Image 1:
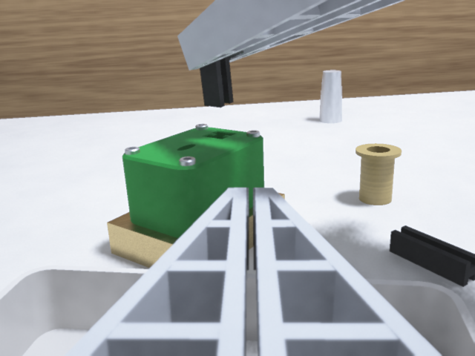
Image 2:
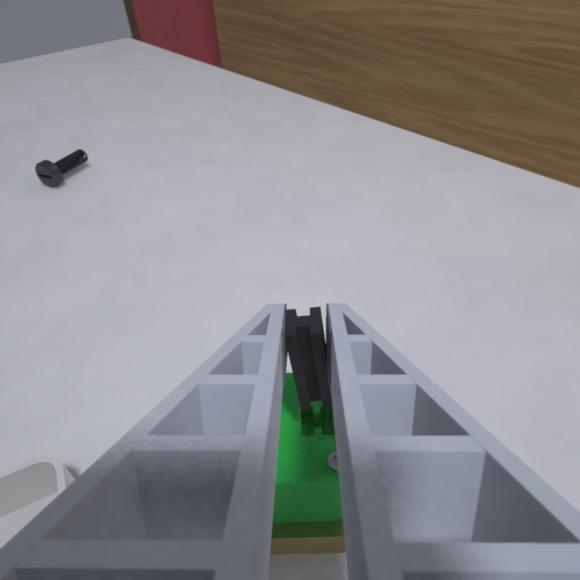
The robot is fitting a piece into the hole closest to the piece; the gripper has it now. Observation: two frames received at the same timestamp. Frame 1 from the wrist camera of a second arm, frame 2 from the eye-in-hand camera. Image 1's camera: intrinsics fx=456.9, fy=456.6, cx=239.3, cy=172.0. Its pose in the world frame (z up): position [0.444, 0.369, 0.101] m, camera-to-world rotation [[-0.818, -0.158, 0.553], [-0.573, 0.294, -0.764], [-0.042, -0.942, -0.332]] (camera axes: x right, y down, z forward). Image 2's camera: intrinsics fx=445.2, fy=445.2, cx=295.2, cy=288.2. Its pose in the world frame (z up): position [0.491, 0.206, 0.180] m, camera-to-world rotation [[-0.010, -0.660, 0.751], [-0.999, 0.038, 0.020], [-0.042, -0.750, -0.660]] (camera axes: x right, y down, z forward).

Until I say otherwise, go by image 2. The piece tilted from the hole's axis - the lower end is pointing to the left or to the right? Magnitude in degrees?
Right, 6 degrees

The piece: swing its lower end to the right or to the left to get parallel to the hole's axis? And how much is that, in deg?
Left, 6 degrees

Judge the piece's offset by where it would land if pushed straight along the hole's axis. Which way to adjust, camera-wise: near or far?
Far.

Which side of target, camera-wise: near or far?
Near.

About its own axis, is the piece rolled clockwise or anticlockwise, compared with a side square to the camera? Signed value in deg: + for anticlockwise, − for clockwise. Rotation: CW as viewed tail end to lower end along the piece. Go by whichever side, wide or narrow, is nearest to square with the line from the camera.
-8
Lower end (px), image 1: (219, 103)
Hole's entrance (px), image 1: (219, 134)
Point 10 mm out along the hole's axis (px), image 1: (218, 114)
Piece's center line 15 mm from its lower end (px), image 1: (215, 71)
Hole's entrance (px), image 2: (317, 419)
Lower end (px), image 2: (316, 395)
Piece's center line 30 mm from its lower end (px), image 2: (304, 331)
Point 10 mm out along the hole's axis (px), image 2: (316, 402)
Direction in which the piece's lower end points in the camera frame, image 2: [0.14, 0.74, 0.66]
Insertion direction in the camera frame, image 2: [0.04, 0.75, 0.66]
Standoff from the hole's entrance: 15 mm
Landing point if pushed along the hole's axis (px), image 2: (317, 421)
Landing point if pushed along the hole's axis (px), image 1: (220, 134)

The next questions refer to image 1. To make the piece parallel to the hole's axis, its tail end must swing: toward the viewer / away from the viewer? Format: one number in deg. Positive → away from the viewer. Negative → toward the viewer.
+5

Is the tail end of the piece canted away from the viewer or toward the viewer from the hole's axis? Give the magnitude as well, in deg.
Toward, 5 degrees
